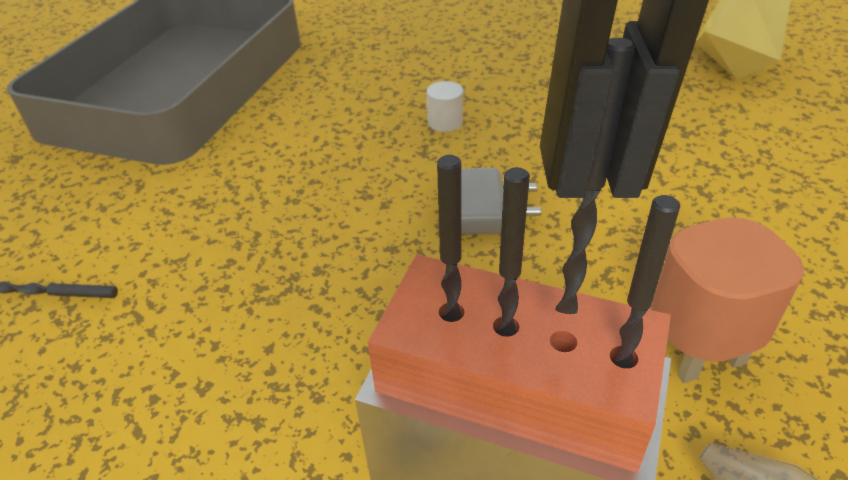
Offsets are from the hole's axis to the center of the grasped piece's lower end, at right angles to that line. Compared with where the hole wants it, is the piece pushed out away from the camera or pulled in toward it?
Pulled in

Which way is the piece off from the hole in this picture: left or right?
left

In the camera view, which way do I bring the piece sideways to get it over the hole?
To the right

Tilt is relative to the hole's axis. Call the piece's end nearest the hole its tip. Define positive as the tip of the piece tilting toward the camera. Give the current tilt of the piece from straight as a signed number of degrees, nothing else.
3

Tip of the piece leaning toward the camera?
Yes
